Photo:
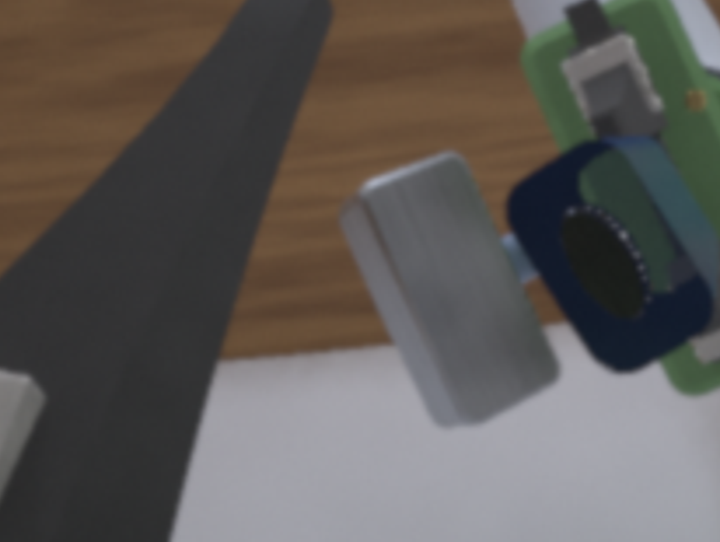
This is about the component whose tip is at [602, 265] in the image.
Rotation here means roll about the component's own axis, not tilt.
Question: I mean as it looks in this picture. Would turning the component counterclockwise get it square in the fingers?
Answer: no
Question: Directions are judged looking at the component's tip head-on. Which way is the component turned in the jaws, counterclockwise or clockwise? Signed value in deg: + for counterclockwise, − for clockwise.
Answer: 7.3
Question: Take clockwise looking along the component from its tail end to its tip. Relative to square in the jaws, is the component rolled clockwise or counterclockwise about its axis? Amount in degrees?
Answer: clockwise, 7.3 degrees
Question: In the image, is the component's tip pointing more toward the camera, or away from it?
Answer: toward
